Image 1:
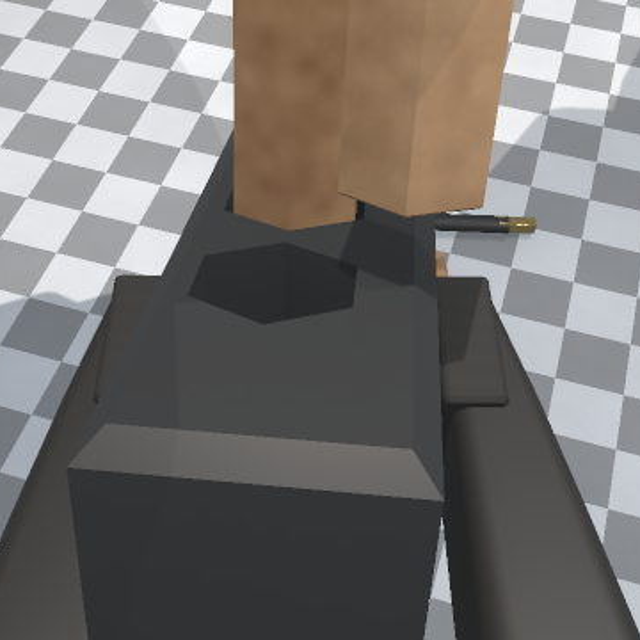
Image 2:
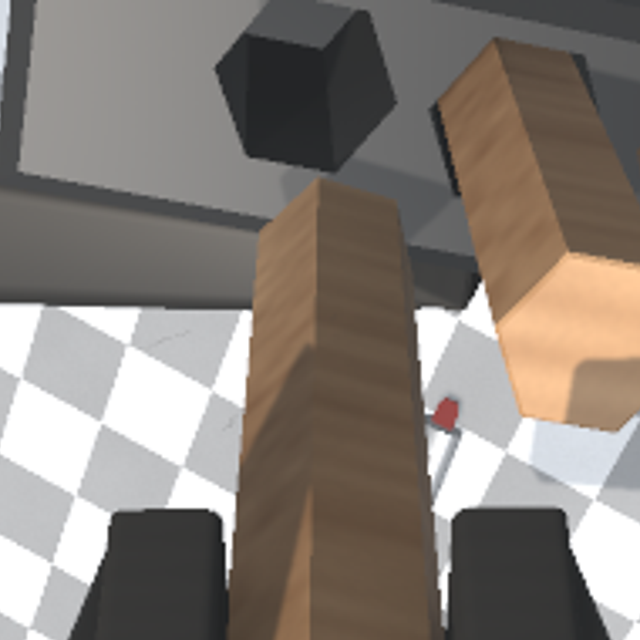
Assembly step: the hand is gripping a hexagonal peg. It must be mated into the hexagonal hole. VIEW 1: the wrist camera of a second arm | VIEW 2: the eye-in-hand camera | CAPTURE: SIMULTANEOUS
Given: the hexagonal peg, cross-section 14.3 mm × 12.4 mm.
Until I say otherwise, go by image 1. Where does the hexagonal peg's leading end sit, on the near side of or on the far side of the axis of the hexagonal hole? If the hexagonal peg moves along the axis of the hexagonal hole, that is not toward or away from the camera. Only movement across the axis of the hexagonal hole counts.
Far side

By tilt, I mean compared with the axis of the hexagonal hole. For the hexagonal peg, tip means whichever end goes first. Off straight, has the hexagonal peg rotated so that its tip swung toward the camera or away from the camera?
Away from the camera

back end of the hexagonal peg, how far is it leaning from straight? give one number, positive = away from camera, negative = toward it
-2°

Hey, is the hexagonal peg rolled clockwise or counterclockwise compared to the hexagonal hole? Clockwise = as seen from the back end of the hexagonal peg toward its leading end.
Clockwise

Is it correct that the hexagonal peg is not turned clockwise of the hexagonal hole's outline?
No

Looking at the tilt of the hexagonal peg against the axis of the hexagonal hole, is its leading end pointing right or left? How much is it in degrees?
0 degrees
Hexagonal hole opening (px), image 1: [275, 280]
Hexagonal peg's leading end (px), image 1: [413, 186]
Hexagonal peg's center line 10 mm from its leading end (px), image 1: [425, 71]
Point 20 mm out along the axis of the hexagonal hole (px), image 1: [280, 48]
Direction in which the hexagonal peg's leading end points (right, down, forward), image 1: [-0.02, 0.81, 0.59]
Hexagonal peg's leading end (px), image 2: [336, 253]
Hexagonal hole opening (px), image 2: [306, 85]
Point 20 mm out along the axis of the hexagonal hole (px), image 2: [311, 162]
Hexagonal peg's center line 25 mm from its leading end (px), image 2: [336, 371]
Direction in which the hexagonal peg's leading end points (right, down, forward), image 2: [0.01, -0.60, 0.80]
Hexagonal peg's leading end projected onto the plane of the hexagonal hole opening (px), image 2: [333, 221]
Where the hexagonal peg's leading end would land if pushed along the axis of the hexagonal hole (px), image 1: [405, 265]

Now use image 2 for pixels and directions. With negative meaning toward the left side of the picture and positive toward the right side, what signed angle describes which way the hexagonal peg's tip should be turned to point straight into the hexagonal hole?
-2°
